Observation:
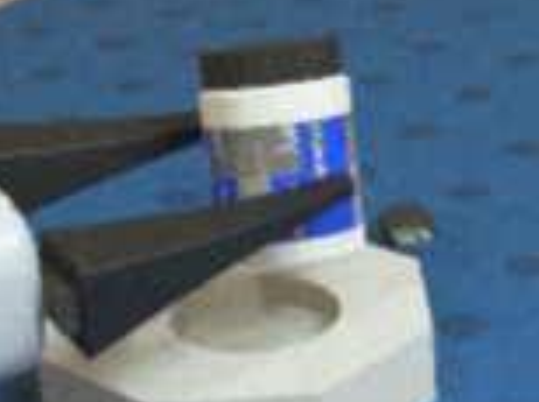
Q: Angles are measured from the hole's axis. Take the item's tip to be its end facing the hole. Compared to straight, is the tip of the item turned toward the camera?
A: Yes
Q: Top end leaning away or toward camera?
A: away
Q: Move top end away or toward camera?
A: toward
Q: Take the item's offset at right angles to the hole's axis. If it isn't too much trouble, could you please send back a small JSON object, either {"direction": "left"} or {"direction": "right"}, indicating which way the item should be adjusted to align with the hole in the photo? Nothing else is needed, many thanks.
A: {"direction": "left"}
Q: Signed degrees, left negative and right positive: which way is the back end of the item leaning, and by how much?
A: -2°
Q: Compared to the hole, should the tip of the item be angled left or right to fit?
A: Left.
